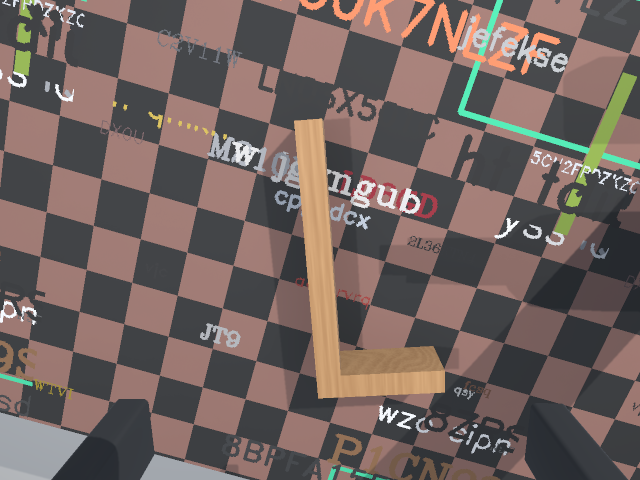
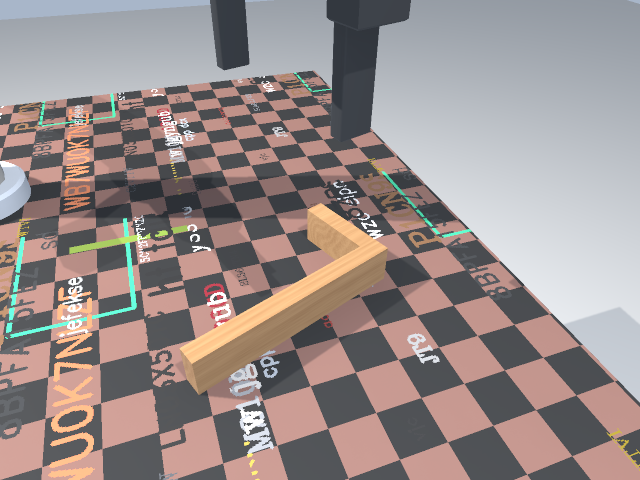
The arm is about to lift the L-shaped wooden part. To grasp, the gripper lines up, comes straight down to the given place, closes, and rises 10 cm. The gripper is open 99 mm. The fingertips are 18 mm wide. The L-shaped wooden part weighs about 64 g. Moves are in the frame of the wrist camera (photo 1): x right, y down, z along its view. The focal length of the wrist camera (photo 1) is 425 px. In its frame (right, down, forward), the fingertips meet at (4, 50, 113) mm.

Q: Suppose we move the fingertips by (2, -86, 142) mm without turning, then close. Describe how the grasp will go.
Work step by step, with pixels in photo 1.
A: Open fingertips: (247, 180) and (413, 179)
Their height above the table: 9 mm
Way in: clear.
The fingers overlap it by 22 mm from their tips.
Width at the pads: 14 mm
Once gripped, the pads press on it head-on.
Weight: about 64 g
Center of mass: (340, 293), 71 mm horizontally from the middle of where it's gripped
The pads can hold that.
Answer: It's held firmly, and lifts cleanly.
